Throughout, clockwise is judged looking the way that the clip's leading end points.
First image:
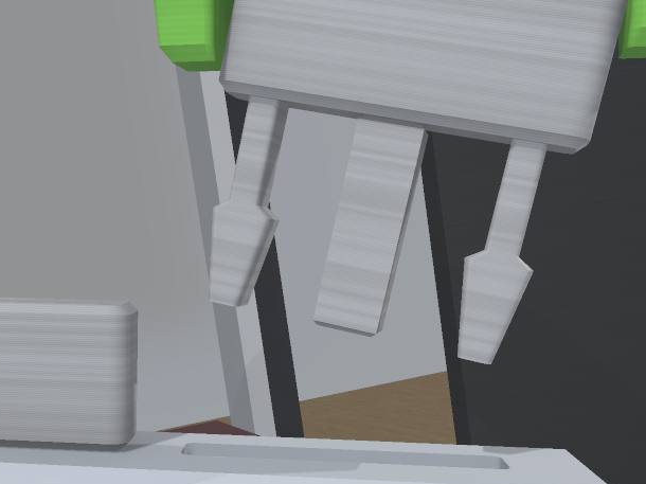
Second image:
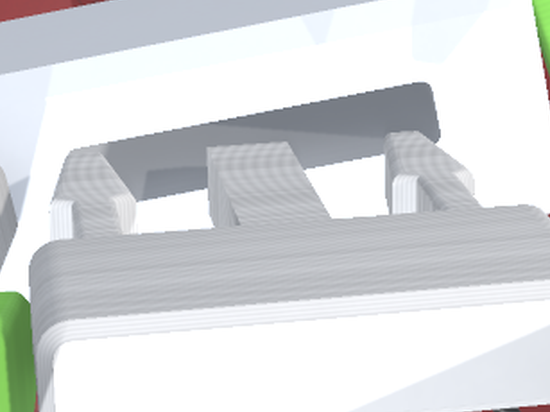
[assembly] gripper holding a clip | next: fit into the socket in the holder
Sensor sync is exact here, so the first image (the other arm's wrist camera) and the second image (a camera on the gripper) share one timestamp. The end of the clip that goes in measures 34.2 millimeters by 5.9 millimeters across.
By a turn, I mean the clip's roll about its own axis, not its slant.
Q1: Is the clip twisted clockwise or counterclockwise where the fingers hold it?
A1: clockwise

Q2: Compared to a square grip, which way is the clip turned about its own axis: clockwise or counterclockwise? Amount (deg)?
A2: 2 degrees clockwise
